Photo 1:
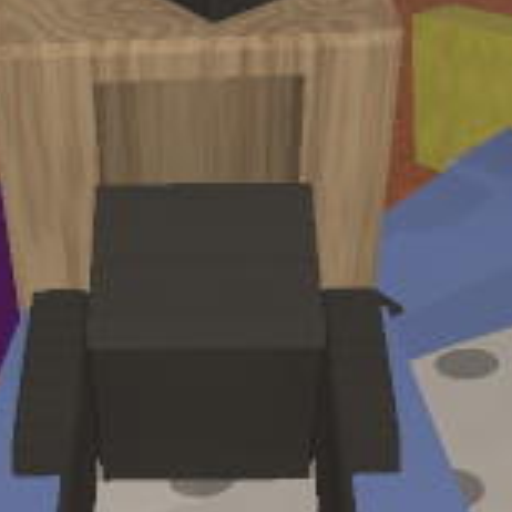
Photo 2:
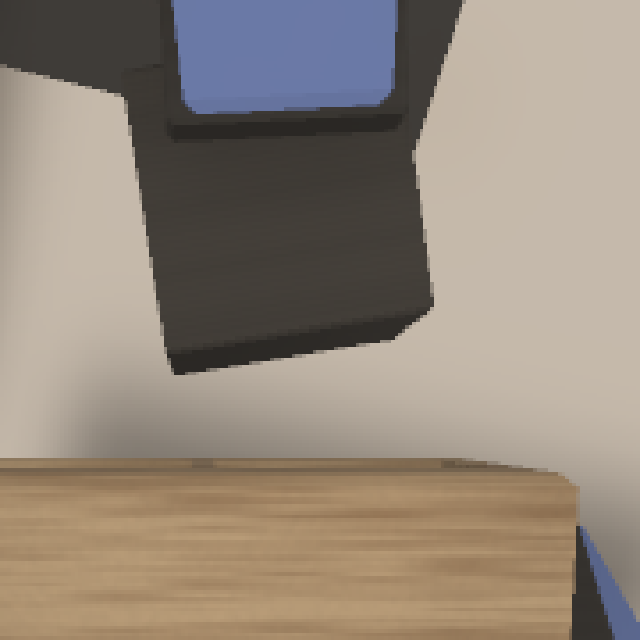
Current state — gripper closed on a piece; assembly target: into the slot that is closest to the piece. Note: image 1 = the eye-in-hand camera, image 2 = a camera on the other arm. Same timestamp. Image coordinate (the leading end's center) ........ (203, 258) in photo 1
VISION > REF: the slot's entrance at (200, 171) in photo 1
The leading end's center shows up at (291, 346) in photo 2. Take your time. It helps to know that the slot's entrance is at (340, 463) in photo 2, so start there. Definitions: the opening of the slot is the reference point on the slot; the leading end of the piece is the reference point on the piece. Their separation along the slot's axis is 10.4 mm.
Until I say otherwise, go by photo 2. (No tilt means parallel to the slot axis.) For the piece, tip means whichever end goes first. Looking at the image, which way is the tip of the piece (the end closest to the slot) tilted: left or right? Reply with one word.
right
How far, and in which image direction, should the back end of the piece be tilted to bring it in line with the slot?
9° to the right
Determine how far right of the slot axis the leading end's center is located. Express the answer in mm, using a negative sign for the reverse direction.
-4.6
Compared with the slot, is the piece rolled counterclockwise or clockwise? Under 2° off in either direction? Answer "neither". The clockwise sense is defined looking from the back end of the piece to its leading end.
neither
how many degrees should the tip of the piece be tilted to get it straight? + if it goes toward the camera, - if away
-2°
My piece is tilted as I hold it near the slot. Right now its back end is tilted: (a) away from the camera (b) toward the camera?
a
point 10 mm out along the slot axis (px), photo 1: (205, 220)
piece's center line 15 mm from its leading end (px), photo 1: (205, 361)
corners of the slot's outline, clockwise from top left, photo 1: (92, 82), (305, 74), (296, 250), (106, 258)
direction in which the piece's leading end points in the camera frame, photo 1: [-0.01, -0.80, 0.60]
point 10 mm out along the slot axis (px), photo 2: (342, 351)
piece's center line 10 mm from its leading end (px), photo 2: (274, 233)
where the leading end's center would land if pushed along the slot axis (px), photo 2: (289, 463)
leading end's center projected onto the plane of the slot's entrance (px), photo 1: (198, 205)
